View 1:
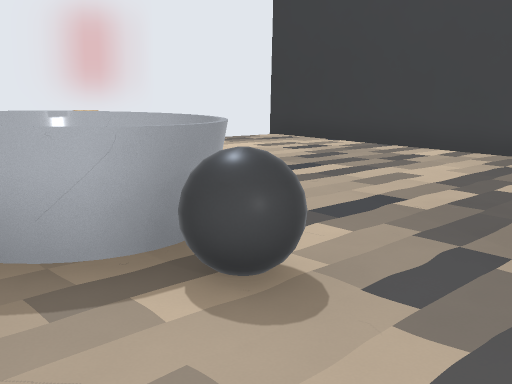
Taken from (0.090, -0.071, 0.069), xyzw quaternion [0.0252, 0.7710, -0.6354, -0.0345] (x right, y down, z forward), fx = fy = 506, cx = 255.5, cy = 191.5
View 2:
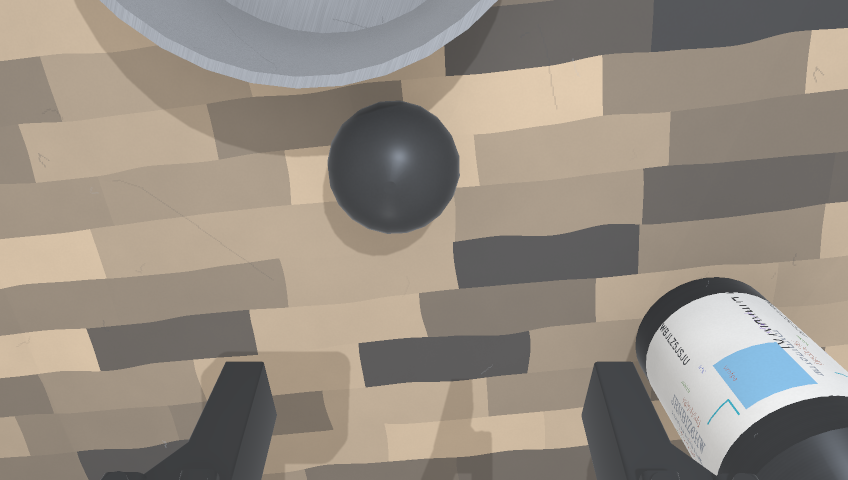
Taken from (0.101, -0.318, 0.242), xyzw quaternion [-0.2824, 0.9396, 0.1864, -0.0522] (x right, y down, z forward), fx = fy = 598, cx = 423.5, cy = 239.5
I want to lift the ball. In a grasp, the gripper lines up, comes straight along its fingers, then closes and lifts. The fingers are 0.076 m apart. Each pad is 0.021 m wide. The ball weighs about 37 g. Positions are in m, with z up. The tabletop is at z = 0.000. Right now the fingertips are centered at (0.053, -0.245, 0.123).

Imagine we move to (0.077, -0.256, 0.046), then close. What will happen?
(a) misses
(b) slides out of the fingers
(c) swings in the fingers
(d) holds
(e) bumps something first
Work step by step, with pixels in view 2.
Open fingertips: (276, 200) and (496, 199)
Their height above the table: 0.046 m
Way in: clear.
The fingers overlap it by 0.002 m from their tips.
They meet a corner or a slope.
That's too steep for friction to hold.
Answer: b

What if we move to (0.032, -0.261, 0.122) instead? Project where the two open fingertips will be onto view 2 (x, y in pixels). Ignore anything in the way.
(376, 380) and (692, 380)

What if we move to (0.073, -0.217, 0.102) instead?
(177, 381) and (448, 381)
